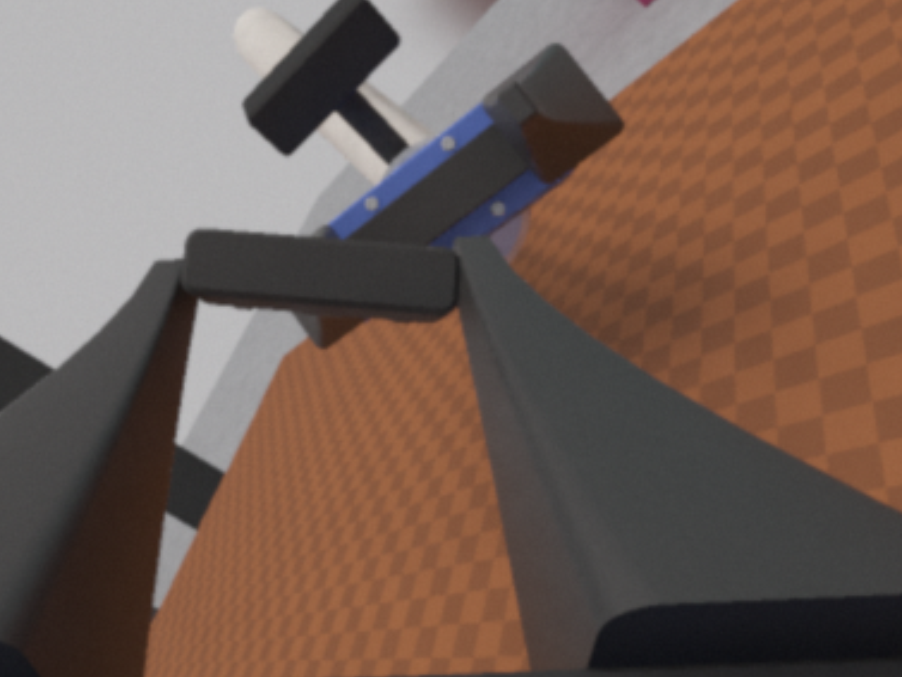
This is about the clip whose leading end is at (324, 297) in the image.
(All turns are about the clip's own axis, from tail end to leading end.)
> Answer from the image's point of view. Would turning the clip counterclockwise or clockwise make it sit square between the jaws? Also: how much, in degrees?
Counterclockwise, 9°
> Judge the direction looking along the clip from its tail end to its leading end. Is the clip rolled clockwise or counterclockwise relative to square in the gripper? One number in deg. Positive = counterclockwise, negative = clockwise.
-9
